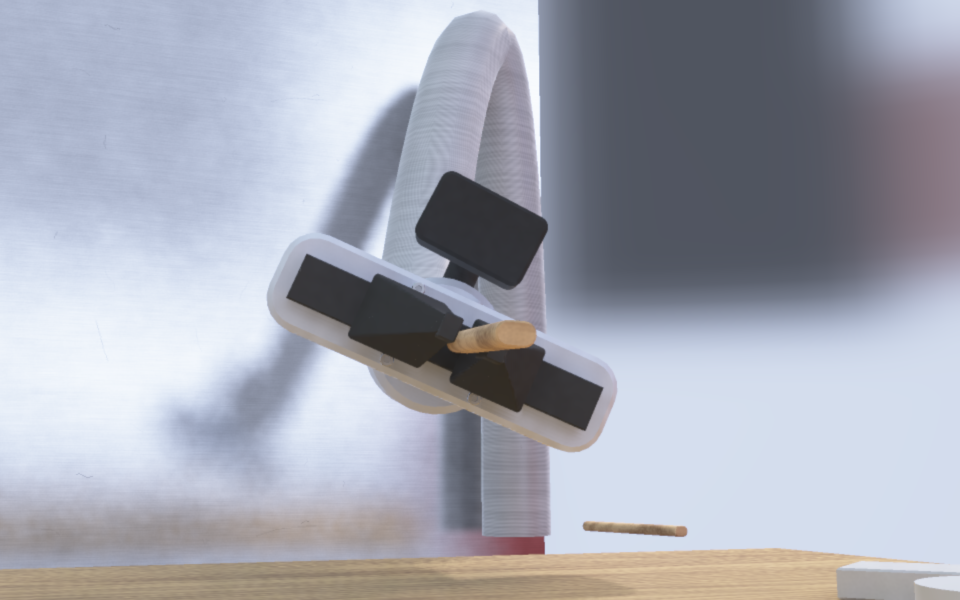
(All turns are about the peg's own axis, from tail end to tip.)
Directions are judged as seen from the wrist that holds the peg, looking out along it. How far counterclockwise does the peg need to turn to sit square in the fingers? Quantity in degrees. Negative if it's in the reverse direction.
19
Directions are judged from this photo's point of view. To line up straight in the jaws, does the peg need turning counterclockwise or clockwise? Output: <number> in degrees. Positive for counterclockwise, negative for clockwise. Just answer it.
-19
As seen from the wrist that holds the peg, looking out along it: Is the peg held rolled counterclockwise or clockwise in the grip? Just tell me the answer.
clockwise
